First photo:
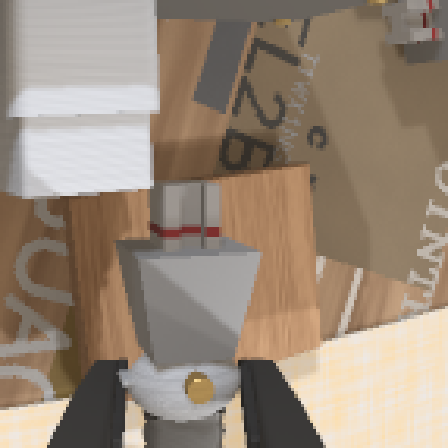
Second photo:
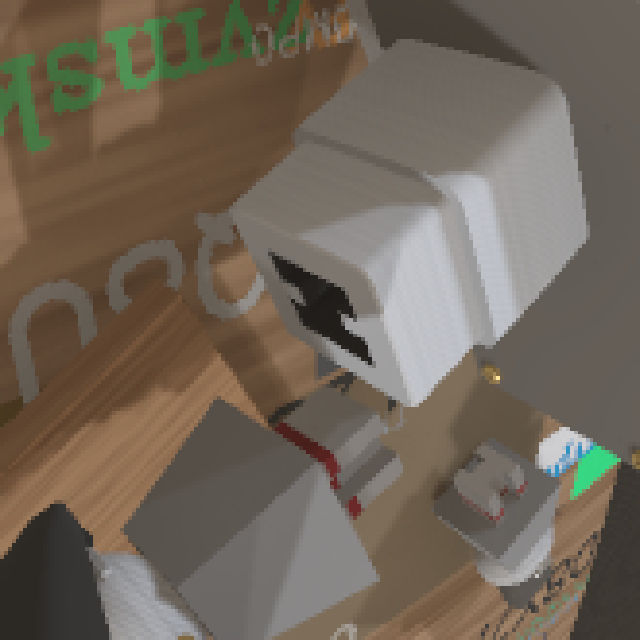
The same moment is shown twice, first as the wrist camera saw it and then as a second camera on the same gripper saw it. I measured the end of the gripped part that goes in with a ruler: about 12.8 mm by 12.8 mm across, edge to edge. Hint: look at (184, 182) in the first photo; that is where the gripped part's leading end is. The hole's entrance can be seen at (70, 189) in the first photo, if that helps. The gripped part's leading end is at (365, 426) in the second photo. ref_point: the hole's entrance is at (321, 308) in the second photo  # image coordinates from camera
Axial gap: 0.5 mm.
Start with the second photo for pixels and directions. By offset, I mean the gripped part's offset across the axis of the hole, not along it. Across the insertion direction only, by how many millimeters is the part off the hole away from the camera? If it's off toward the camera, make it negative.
+21.2 mm

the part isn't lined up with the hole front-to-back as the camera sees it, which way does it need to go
forward, toward the camera

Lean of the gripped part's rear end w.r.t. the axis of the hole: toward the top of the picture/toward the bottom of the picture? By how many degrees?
2° up

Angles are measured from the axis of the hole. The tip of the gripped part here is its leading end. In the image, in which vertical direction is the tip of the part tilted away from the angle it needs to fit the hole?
Down

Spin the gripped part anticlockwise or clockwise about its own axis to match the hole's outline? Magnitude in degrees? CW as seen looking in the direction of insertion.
10° clockwise
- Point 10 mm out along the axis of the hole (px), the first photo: (73, 237)
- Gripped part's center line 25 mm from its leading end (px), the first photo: (184, 293)
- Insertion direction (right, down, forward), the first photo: [-0.04, -1.00, -0.03]
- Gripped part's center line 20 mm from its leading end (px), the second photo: (269, 513)
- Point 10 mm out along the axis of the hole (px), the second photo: (269, 359)
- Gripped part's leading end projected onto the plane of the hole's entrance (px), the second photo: (367, 423)
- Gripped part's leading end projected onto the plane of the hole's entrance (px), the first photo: (184, 180)

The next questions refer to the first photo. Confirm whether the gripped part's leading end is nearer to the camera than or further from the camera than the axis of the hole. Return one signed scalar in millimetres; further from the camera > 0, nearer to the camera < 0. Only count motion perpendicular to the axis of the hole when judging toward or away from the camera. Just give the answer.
+10.7

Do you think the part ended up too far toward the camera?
No
